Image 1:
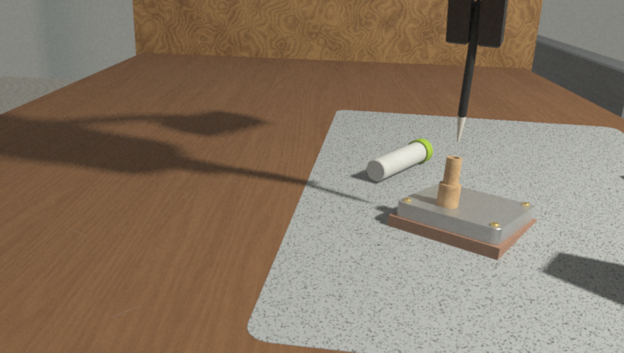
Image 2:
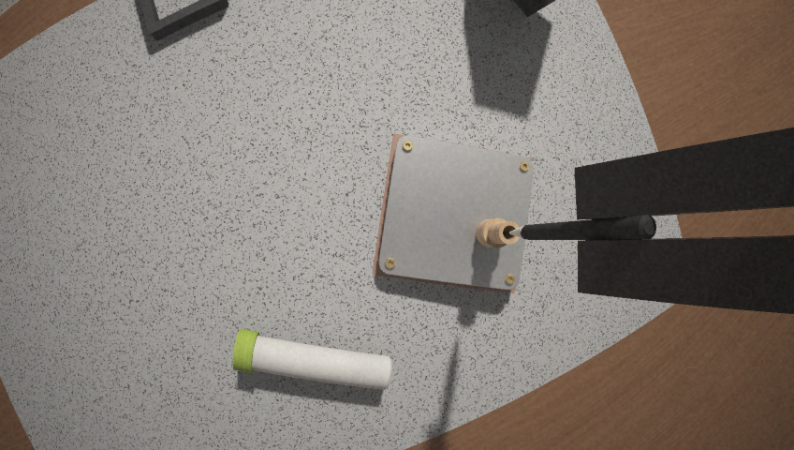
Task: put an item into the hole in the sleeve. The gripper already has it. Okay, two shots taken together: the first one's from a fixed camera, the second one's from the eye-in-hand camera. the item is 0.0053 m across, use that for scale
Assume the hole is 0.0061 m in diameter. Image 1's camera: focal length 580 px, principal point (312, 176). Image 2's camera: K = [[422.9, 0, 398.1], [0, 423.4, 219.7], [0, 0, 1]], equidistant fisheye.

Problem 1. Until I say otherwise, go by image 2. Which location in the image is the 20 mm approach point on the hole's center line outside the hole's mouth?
(526, 232)
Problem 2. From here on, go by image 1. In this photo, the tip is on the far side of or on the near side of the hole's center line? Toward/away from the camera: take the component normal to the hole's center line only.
Far side
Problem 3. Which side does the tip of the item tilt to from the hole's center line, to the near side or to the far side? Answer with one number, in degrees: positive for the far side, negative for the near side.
+3
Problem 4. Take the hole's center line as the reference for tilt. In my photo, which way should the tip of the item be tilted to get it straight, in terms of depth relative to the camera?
Toward the camera
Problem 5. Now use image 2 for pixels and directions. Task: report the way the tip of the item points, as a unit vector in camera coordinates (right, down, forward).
[-0.11, 0.04, 0.99]
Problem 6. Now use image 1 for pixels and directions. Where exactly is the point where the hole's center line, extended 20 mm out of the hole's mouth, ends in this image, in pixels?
(459, 126)
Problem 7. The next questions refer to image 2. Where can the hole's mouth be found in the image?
(509, 232)
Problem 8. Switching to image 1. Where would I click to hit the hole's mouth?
(454, 157)
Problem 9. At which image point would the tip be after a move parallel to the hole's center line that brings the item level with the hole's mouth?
(455, 156)
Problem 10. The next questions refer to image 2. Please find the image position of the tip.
(510, 232)
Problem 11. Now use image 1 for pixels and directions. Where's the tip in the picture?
(457, 142)
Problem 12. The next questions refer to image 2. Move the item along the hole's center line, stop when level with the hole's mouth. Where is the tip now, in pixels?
(503, 233)
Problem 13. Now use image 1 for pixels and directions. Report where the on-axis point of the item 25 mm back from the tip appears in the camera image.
(463, 103)
